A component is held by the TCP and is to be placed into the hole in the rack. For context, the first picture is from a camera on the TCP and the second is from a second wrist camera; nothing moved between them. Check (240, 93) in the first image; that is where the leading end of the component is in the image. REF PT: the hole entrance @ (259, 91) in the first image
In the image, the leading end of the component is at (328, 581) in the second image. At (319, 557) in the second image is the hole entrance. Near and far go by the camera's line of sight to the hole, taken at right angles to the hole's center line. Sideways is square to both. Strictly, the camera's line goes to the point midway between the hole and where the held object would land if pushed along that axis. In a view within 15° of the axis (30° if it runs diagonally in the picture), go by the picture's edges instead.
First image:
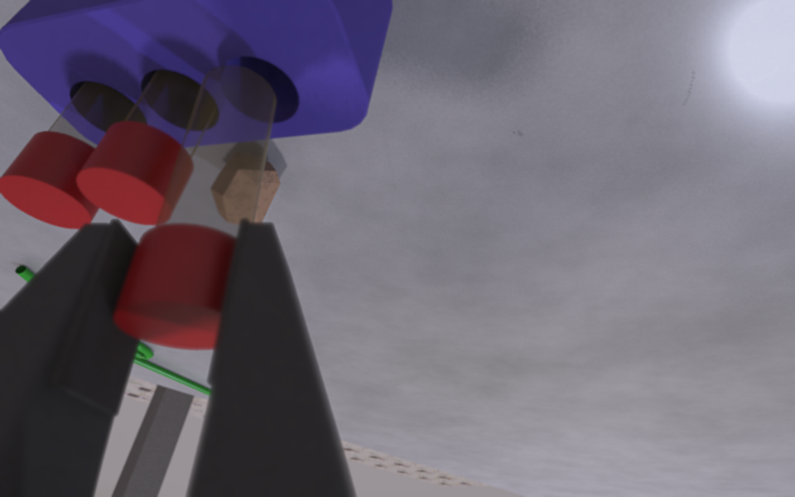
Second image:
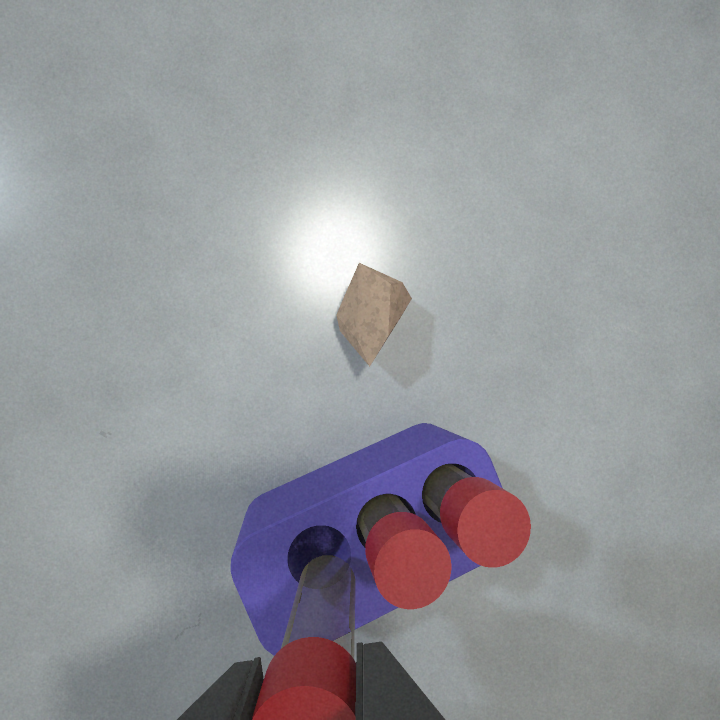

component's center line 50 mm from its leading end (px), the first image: (187, 303)
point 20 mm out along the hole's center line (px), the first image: (231, 154)
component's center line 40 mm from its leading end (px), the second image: (313, 681)
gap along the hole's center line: 6 mm
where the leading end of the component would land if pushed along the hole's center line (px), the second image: (326, 571)
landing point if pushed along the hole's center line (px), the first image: (249, 74)
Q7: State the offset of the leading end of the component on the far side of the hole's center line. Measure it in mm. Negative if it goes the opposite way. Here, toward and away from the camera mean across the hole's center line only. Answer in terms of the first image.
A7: -3
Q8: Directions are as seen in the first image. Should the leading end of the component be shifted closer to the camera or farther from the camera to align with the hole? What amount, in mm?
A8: farther, 3 mm
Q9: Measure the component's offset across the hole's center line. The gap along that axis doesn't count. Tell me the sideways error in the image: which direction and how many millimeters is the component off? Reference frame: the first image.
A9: Left, 3 mm
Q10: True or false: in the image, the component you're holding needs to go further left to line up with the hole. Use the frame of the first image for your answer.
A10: False
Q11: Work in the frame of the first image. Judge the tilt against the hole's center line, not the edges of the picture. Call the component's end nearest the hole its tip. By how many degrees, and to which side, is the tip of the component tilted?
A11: 7.2° to the left
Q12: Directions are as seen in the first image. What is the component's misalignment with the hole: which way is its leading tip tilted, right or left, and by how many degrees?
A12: Left, 7.2 degrees
